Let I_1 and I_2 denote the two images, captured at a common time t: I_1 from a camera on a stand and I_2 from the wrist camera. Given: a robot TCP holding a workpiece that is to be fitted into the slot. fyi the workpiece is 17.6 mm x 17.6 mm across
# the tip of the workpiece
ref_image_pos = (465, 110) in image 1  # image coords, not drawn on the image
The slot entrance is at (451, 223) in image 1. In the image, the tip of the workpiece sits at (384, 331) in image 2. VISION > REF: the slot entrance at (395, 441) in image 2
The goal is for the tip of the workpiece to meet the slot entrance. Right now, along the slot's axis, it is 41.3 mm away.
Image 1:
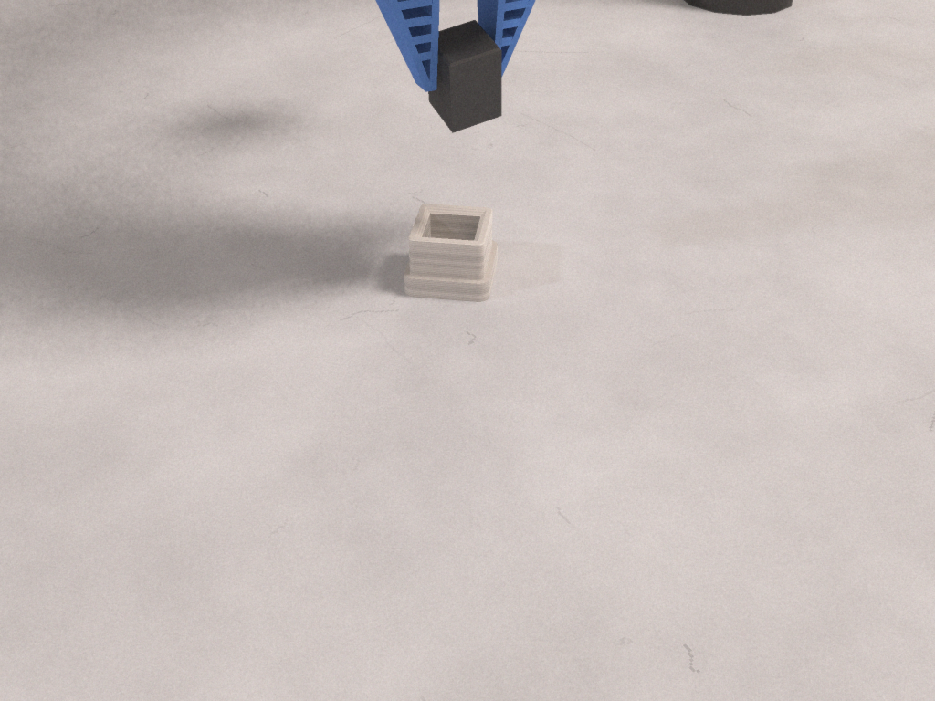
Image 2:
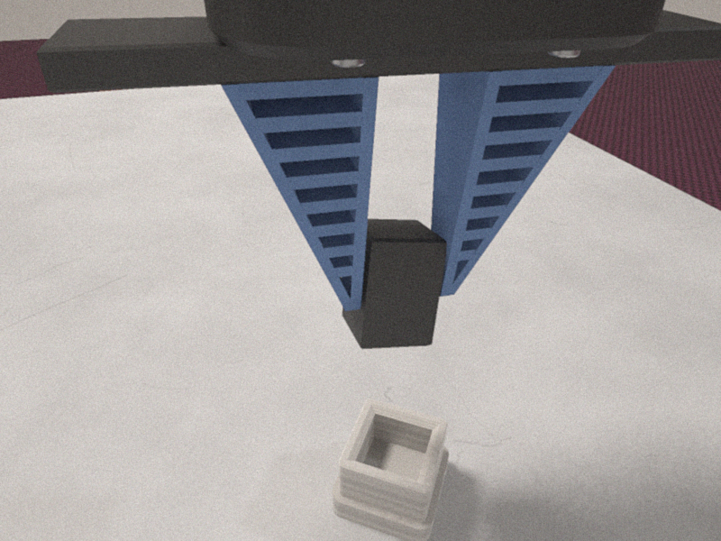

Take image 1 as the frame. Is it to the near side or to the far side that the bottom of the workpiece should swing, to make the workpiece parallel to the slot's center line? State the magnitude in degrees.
near side, 16°

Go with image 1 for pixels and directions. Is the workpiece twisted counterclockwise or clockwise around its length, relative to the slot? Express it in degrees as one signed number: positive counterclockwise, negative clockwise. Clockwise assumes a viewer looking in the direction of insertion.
+34

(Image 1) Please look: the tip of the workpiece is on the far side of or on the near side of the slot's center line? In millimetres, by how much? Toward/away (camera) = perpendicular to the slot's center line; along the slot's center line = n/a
far side, 0.5 mm
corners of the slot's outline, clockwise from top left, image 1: (430, 208), (480, 212), (473, 237), (421, 234)
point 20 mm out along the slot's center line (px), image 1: (450, 171)
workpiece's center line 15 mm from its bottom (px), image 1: (463, 72)
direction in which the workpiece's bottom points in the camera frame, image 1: [0.03, 0.61, 0.79]
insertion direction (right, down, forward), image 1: [0.00, 0.80, 0.60]
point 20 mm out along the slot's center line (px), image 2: (399, 393)
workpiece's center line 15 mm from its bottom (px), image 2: (391, 274)
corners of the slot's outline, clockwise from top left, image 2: (375, 409), (433, 426), (418, 476), (355, 457)
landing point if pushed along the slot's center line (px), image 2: (377, 439)
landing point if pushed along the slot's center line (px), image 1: (465, 222)

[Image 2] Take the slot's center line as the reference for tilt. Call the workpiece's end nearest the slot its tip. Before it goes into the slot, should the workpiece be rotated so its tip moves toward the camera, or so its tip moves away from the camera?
It should be rotated so its tip moves away from the camera.

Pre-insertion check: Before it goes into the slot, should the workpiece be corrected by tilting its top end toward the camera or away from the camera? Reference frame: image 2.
Its top end should be tilted 15° toward the camera.
